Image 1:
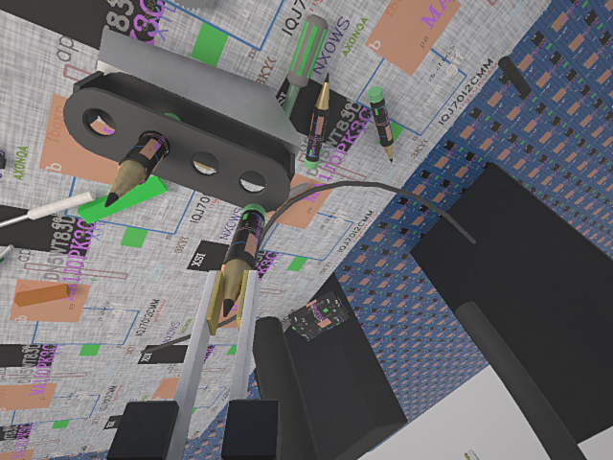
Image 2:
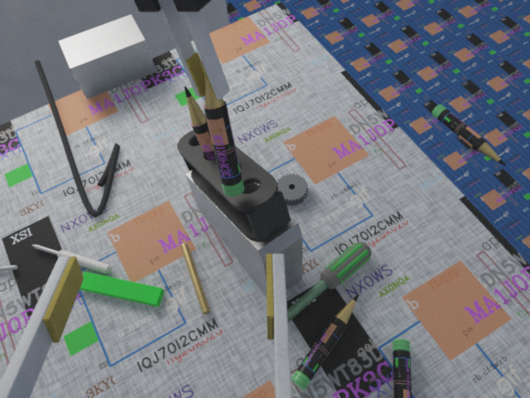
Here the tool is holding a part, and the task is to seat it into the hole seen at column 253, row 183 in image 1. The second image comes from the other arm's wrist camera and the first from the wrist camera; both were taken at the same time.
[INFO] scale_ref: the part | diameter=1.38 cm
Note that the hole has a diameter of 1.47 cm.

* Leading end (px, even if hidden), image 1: (254, 214)
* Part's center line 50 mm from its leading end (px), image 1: (241, 257)
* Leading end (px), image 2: (234, 191)
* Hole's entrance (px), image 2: (249, 185)
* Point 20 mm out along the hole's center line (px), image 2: (241, 164)
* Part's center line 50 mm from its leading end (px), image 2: (219, 123)
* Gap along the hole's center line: 8.7 mm
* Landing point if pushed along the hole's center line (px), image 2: (238, 200)
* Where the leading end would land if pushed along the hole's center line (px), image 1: (255, 206)
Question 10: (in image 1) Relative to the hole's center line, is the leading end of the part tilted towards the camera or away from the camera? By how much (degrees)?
Away, 10.7°
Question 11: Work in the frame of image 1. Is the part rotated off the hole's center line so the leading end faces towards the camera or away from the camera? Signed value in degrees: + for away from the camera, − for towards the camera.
10.7
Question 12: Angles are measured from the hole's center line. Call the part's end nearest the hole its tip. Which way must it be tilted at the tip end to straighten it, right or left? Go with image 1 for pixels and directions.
left
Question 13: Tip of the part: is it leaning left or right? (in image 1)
Right.
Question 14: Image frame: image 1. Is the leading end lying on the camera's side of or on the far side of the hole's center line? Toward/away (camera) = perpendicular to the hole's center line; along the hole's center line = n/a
Far side
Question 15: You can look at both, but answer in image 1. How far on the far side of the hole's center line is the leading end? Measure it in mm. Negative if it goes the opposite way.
14.8
